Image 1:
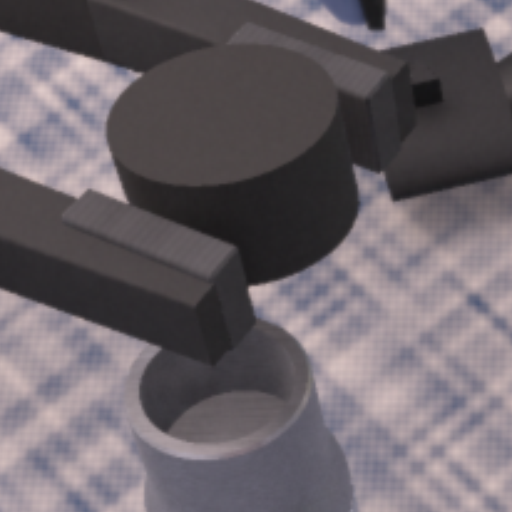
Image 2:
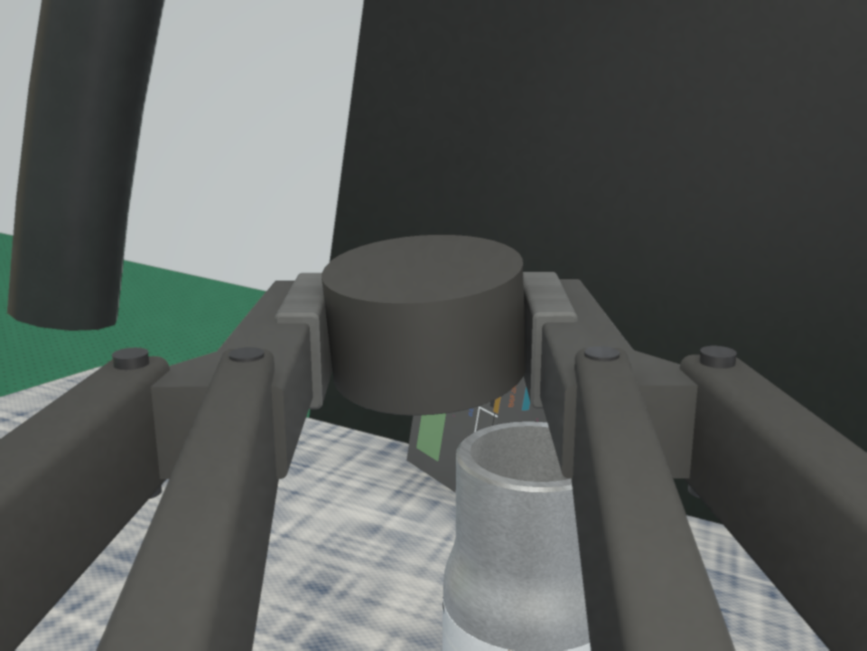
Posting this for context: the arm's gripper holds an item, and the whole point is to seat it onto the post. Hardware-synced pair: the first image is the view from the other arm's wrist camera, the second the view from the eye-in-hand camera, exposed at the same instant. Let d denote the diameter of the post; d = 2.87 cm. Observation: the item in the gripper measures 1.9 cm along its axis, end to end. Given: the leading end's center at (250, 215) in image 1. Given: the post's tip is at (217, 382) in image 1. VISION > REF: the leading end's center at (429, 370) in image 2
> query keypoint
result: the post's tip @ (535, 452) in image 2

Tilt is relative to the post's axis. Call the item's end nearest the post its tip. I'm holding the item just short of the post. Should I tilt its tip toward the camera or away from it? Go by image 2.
Toward the camera.
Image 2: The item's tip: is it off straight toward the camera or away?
Away, by 6°.
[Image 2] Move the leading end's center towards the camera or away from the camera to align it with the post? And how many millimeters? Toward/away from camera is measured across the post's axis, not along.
4.4 mm away
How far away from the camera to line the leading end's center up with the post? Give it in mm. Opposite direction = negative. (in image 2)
4.4
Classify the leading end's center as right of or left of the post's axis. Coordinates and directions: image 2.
Left
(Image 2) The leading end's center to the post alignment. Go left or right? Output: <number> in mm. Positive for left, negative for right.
-18.8
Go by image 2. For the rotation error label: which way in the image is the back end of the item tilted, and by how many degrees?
Left, 3°
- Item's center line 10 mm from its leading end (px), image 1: (235, 162)
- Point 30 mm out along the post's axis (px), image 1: (177, 245)
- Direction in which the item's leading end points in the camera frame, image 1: [0.06, 0.66, 0.75]
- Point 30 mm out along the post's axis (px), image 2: (540, 292)
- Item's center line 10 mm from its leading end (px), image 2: (425, 316)
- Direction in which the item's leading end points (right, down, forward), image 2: [0.06, 0.92, 0.39]
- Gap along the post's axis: 17.1 mm
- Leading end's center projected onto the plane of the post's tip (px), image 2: (430, 460)
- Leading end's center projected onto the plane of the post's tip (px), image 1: (268, 292)
